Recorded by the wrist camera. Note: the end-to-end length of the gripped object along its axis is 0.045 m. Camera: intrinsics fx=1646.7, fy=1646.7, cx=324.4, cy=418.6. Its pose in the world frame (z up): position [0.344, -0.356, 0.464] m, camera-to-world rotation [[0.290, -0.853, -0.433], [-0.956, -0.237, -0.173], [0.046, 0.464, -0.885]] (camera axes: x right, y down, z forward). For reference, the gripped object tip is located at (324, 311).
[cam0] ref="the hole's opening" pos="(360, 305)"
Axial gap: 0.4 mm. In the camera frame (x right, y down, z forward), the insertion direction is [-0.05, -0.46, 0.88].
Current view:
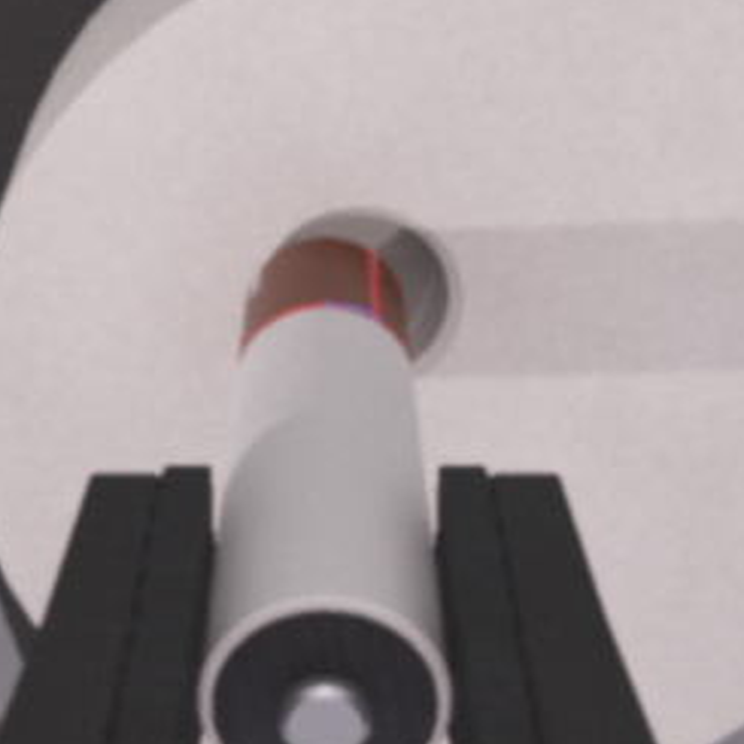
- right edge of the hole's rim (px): (450, 292)
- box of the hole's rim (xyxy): [269, 220, 450, 385]
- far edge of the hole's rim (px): (370, 385)
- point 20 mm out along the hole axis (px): (383, 452)
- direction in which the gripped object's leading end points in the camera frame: [0.00, -0.43, 0.90]
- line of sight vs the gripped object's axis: 22 degrees
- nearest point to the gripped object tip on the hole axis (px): (360, 307)
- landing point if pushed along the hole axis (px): (324, 308)
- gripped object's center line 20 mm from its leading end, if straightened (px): (341, 460)
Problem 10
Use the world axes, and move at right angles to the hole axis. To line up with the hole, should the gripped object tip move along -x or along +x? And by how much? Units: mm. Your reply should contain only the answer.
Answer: 0.9 mm +x
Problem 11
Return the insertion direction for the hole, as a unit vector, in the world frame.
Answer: [0.00, 0.00, -1.00]
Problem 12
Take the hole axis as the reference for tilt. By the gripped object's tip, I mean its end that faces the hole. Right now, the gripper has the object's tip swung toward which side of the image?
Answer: Right
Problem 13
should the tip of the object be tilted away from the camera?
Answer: no
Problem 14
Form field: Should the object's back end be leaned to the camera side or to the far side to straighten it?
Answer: The back end should be leaned 2° to the far side.
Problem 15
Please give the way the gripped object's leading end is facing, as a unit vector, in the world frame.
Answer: [-0.02, -0.05, -1.00]
